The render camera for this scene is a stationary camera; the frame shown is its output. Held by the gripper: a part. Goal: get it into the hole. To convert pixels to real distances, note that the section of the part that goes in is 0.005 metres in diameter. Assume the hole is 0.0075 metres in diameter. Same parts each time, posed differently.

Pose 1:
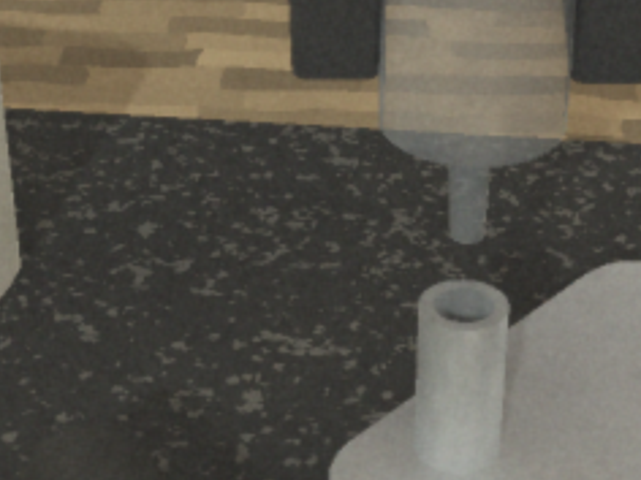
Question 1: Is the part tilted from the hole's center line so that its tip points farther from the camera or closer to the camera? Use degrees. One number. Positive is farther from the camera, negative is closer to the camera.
0
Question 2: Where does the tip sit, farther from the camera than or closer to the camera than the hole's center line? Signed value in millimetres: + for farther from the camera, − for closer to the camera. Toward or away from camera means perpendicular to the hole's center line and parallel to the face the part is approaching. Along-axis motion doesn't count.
0
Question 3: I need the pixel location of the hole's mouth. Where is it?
[463, 304]

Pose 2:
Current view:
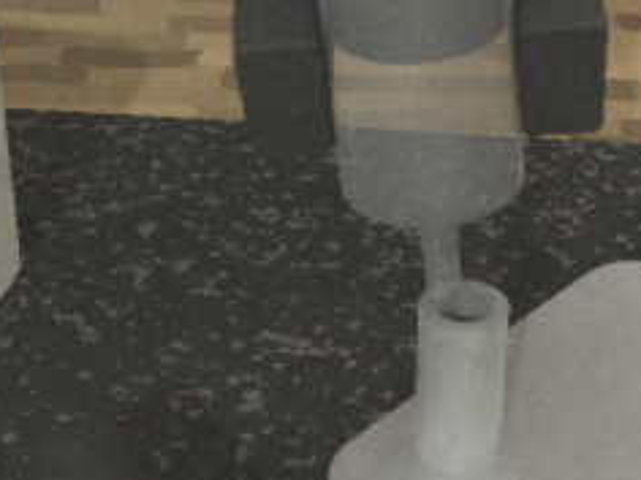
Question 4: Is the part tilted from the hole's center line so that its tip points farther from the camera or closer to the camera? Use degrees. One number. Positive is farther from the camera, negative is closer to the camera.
0
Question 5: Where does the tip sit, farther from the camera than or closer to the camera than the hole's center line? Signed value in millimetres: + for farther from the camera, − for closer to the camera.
2
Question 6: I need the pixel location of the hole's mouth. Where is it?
[463, 304]
